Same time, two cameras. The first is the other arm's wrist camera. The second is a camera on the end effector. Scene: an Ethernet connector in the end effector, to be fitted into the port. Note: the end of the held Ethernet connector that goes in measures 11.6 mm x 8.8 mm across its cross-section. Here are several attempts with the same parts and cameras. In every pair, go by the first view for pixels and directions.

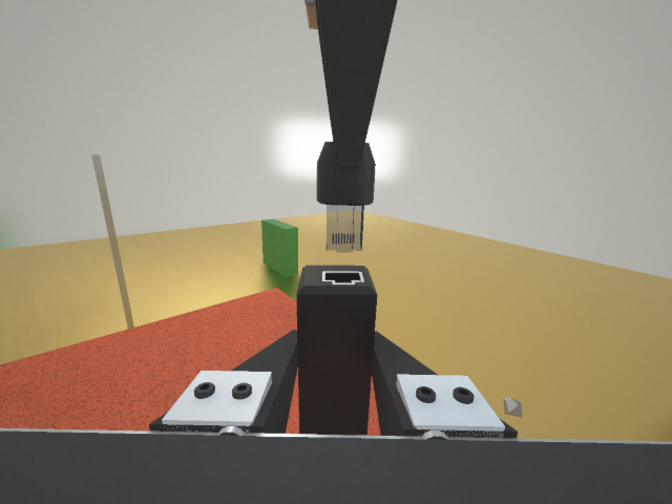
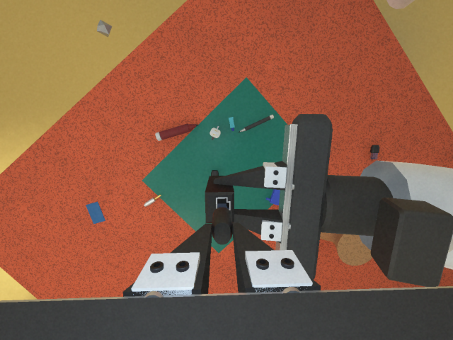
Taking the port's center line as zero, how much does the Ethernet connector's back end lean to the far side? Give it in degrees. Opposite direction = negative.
0
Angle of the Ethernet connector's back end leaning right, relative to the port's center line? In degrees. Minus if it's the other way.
0
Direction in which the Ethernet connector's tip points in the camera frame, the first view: [-0.02, 0.95, 0.31]

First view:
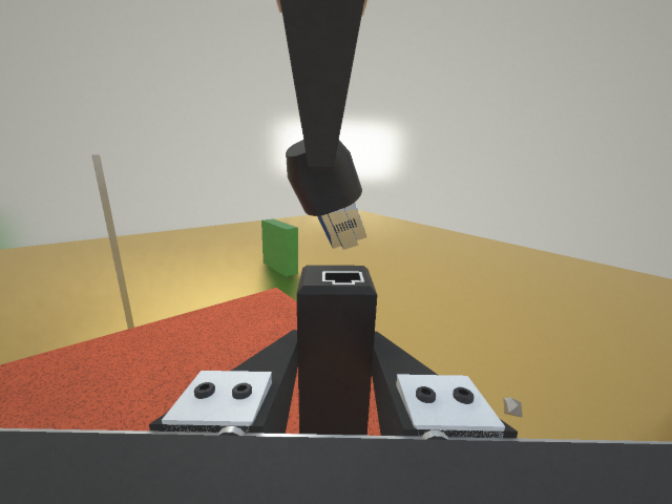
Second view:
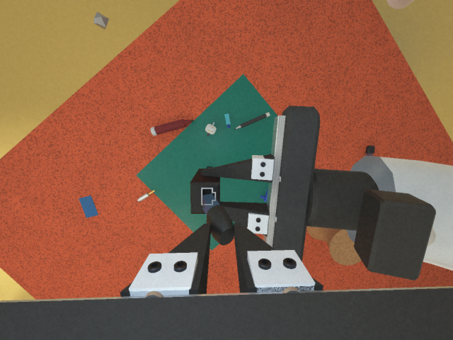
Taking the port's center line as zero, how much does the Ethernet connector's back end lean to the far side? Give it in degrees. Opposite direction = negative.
-27
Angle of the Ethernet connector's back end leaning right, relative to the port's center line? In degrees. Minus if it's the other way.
-19
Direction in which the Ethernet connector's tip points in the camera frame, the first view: [0.33, 0.69, 0.65]
